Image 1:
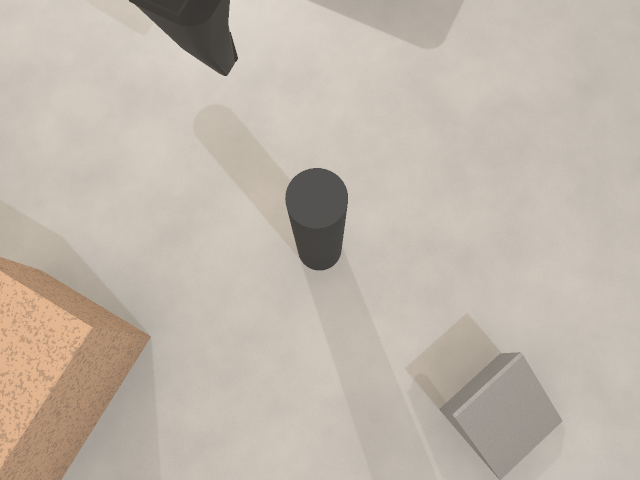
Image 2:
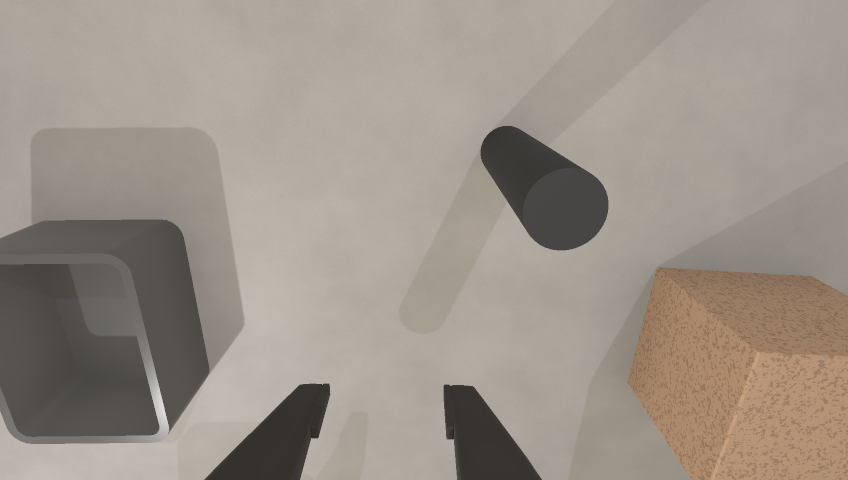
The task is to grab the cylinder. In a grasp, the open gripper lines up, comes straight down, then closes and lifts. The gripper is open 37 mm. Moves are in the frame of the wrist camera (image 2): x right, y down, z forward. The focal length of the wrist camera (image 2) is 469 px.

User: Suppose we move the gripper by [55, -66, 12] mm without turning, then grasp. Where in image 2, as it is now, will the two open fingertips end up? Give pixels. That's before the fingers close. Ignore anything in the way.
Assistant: [491, 190] and [595, 191]

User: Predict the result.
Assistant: It's held firmly, and lifts cleanly.

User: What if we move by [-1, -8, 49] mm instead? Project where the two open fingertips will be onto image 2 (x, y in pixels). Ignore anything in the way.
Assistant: [350, 333] and [435, 334]

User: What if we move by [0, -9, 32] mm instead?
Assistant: [347, 339] and [441, 340]

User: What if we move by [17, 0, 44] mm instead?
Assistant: [391, 355] and [479, 356]

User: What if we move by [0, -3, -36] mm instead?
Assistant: [301, 420] and [449, 421]

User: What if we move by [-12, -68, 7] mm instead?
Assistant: [299, 182] and [408, 184]

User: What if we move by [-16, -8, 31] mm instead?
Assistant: [305, 344] and [399, 345]

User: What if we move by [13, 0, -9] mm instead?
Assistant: [367, 397] and [487, 398]

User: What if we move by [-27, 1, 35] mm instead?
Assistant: [280, 363] and [372, 364]
